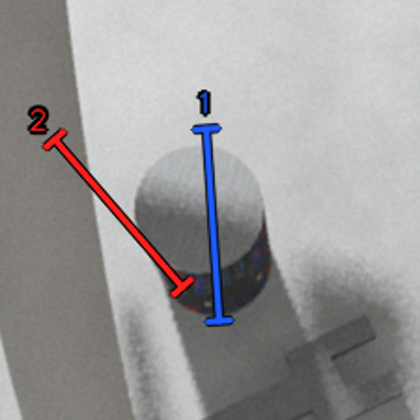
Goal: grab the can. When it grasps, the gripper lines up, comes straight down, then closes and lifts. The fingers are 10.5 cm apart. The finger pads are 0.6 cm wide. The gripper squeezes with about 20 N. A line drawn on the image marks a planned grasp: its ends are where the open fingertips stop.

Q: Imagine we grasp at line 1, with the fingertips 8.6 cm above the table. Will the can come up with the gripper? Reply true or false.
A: true
